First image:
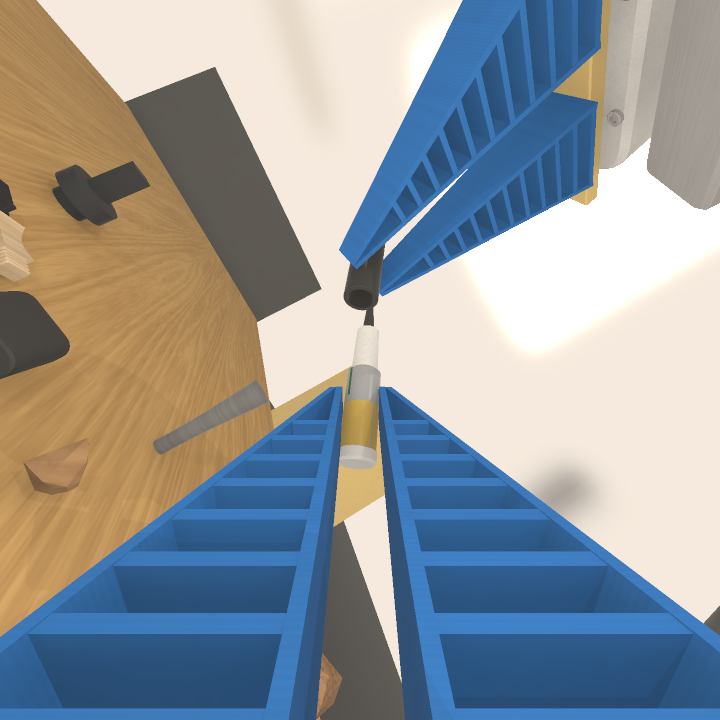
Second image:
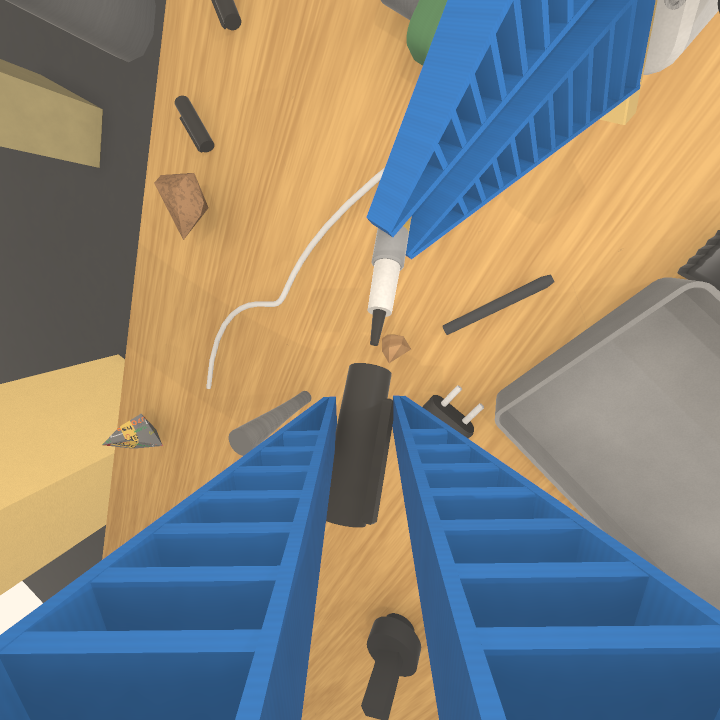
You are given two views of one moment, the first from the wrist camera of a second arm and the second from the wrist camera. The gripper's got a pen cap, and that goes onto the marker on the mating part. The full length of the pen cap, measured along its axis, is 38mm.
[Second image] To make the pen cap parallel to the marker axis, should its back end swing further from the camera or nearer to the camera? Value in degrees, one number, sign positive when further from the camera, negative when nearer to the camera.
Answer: 2
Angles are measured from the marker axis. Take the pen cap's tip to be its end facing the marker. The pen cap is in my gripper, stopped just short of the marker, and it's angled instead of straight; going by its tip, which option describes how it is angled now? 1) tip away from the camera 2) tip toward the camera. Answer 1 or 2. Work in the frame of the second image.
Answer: 1
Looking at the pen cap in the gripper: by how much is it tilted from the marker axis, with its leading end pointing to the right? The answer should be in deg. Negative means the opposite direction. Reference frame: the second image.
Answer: 1
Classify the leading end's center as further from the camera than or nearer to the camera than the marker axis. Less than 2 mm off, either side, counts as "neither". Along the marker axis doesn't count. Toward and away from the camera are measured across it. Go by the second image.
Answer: further
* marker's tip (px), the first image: (370, 308)
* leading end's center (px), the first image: (360, 299)
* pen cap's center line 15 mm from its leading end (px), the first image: (365, 268)
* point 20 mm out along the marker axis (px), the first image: (373, 266)
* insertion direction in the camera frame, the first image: [-0.08, 0.84, -0.54]
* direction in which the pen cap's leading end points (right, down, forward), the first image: [-0.12, 0.83, -0.54]
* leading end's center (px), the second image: (370, 369)
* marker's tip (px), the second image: (374, 344)
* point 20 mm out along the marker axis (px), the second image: (361, 419)
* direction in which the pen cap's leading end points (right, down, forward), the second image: [0.19, -0.94, 0.28]
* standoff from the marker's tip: 6 mm
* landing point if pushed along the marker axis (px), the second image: (373, 348)
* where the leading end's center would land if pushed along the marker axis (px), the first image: (359, 312)
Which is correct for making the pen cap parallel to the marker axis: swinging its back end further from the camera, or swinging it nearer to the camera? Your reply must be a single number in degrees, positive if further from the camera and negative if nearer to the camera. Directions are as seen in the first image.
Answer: 0
